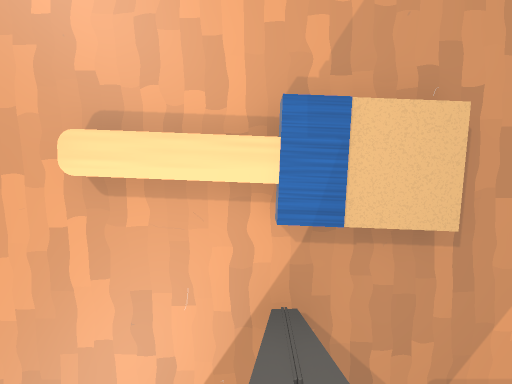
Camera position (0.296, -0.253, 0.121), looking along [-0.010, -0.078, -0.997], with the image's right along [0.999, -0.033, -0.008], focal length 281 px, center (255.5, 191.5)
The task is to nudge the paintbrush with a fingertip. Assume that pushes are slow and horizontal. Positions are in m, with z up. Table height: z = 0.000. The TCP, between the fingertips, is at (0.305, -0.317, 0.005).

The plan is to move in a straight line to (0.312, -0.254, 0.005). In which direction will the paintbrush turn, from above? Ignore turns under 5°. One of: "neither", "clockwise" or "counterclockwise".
neither
